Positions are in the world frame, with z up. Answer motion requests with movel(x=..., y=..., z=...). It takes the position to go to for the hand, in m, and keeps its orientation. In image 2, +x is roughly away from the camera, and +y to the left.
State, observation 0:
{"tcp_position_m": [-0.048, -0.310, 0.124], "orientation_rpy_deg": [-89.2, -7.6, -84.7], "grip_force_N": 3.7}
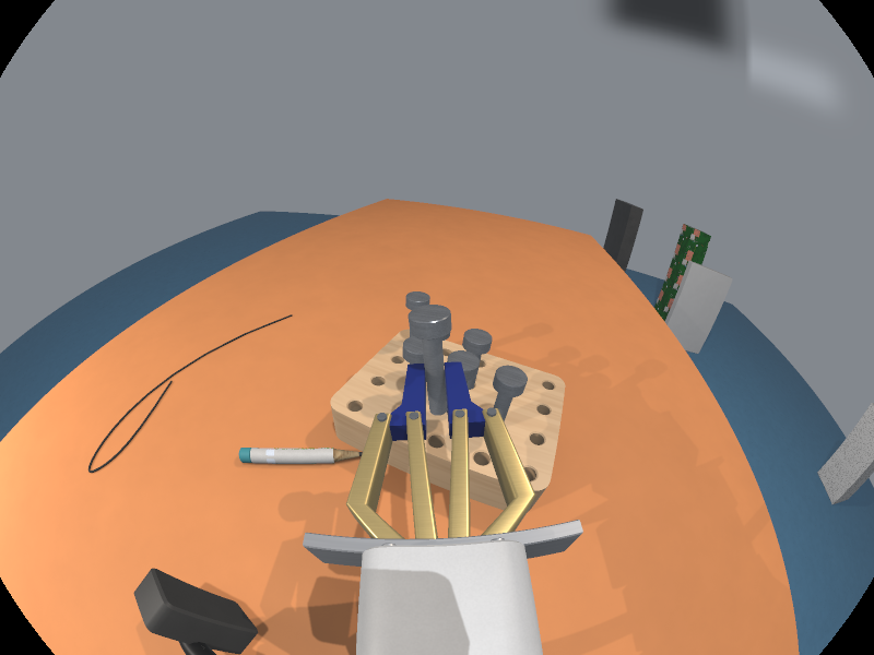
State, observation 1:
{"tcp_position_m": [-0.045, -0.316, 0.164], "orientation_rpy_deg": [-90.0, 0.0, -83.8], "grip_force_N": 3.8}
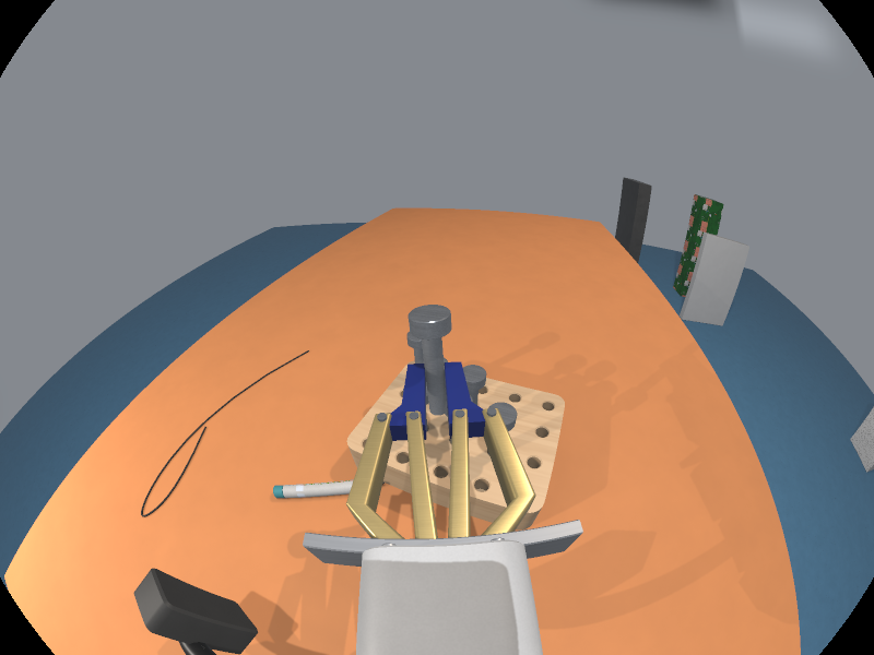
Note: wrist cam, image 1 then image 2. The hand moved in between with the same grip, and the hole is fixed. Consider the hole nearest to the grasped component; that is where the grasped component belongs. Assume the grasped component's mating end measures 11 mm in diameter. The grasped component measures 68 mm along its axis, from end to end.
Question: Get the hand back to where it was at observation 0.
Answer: movel(x=-0.048, y=-0.310, z=0.124)
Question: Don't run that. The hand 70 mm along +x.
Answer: movel(x=0.025, y=-0.316, z=0.164)
